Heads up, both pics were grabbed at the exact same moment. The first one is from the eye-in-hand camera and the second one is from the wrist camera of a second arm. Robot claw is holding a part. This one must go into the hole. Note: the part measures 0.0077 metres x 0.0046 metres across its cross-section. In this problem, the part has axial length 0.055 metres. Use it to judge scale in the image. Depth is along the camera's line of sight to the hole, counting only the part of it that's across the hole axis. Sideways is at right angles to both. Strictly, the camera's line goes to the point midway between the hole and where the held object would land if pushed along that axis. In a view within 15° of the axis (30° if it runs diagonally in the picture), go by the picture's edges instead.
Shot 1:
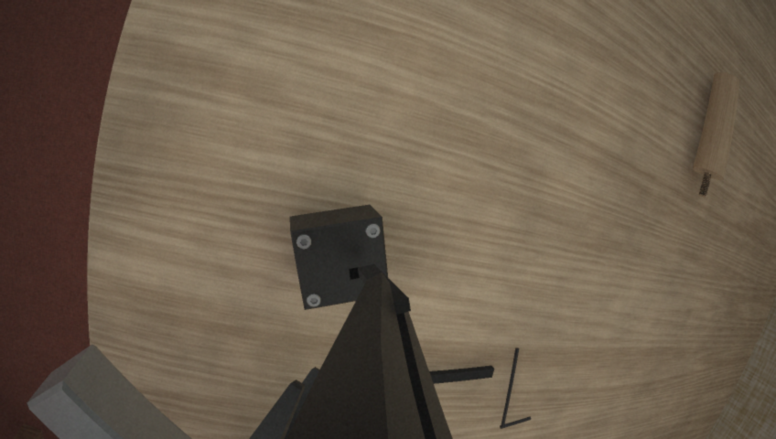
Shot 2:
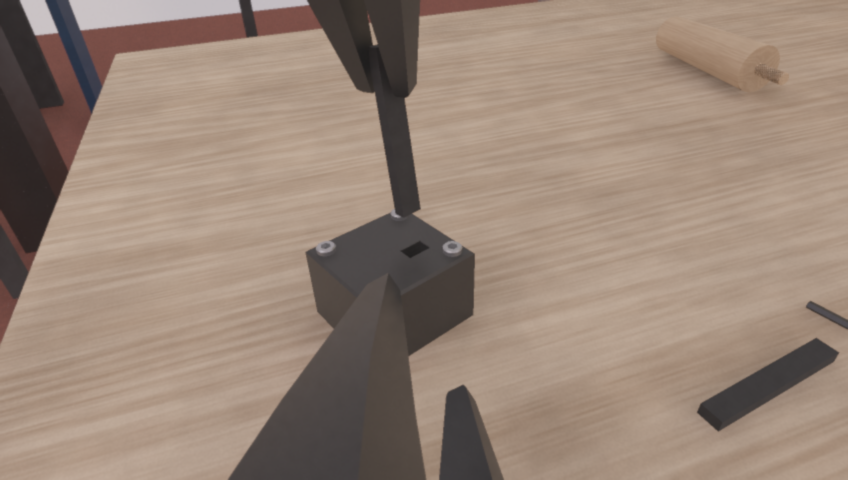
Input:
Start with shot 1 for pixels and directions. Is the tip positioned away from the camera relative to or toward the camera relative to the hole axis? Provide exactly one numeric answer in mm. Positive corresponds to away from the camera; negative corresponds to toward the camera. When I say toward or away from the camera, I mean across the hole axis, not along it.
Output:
-4.5

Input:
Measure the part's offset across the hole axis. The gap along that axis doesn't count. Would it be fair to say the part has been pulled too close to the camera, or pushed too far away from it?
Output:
pulled

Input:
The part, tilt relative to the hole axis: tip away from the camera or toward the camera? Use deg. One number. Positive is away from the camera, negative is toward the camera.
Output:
8

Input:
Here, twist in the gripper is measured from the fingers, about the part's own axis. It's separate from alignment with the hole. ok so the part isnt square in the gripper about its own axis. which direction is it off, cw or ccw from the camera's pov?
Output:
cw

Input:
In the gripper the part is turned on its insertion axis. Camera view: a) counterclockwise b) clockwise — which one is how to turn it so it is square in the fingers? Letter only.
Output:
a
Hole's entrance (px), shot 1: (358, 272)
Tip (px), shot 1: (366, 270)
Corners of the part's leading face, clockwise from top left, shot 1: (357, 267), (374, 263), (375, 273), (359, 277)
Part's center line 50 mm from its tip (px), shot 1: (394, 302)
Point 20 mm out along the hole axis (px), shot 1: (367, 289)
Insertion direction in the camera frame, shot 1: [-0.25, -0.24, 0.94]
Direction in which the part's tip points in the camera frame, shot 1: [-0.23, -0.09, 0.97]
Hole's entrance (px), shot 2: (414, 248)
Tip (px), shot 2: (408, 211)
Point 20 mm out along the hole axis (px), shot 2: (412, 199)
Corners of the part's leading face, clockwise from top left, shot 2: (395, 214), (412, 206), (420, 209), (403, 217)
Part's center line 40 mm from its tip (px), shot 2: (389, 95)
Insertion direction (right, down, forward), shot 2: [0.03, 0.81, 0.58]
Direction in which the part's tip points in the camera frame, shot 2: [0.13, 0.87, 0.48]
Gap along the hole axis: 11.9 mm
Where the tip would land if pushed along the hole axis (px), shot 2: (409, 239)
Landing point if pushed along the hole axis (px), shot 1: (361, 261)
